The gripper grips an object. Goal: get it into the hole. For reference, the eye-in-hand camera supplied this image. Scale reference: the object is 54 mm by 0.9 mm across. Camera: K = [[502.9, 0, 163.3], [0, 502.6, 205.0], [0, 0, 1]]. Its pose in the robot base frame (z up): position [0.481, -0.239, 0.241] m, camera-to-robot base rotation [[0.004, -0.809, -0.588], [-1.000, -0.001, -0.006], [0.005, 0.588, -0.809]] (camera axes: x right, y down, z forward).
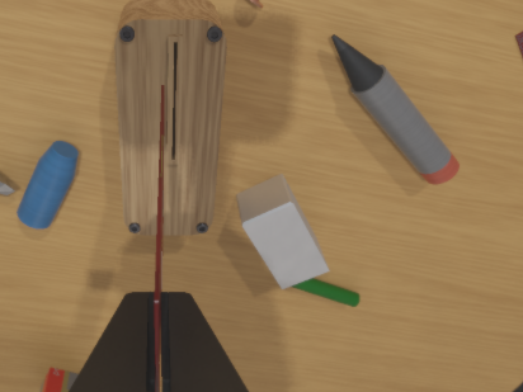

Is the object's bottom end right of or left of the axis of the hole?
Left
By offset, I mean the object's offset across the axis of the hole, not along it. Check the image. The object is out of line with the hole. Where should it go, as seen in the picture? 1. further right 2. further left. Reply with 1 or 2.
1
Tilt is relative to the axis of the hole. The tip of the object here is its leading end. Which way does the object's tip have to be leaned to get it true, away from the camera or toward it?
Away
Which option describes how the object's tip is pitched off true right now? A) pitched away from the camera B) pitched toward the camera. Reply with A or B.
B
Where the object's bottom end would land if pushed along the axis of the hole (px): (162, 99)
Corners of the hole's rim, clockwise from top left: (174, 45), (177, 45), (174, 157), (172, 157)
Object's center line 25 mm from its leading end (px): (161, 200)
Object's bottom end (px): (162, 154)
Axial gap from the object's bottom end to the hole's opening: 46.5 mm
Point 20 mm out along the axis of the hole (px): (175, 127)
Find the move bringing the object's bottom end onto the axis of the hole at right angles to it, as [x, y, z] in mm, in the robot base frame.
[-2.9, -5.2, 0.0]
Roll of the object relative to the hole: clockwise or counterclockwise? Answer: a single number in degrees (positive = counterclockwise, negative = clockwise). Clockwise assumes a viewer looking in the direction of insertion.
0
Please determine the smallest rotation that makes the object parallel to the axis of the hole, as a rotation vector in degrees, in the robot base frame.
[1, 5, 0]
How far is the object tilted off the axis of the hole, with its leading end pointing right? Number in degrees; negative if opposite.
1
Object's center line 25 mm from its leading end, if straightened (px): (162, 194)
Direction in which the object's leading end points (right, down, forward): [0.01, -0.66, 0.75]
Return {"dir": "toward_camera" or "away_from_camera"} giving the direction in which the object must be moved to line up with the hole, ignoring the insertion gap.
{"dir": "away_from_camera"}
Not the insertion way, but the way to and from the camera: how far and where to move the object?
3.1 mm farther from the camera
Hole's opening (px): (174, 105)
